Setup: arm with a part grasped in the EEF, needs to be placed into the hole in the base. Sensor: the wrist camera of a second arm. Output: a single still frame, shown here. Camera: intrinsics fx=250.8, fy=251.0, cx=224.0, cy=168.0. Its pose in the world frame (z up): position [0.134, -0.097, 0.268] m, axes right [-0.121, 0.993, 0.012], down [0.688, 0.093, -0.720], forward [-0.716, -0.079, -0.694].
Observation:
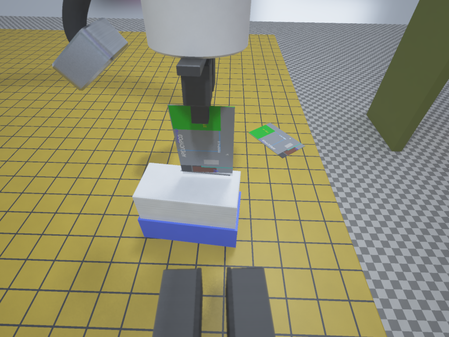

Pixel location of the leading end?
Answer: (207, 172)
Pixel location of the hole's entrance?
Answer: (205, 172)
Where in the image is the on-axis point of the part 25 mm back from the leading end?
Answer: (205, 156)
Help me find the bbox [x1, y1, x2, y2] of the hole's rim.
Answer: [180, 169, 229, 175]
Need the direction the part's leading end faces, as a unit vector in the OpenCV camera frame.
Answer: [0.00, 0.62, 0.78]
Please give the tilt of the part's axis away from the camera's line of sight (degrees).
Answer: 38°
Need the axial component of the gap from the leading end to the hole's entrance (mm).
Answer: 6.6 mm
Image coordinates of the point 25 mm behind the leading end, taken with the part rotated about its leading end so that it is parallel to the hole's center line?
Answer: (206, 154)
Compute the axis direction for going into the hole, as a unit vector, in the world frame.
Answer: [0.00, 0.00, -1.00]
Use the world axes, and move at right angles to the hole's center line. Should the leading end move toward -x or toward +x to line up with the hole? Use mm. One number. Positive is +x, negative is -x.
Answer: -5.4
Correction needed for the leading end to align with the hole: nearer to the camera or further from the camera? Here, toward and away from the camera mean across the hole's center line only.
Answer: Further
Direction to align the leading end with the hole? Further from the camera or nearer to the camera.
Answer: Further
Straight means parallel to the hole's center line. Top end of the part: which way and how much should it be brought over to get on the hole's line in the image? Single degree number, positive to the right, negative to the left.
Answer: 2°
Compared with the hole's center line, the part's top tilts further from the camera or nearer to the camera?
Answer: Nearer
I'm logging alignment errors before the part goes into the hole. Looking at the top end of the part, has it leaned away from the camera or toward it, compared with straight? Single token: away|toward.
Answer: toward
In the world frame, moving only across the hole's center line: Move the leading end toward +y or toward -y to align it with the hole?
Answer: -y
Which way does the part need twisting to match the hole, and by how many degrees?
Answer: Clockwise, 4°
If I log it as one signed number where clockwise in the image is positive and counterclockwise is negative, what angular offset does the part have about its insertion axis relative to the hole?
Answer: -4°
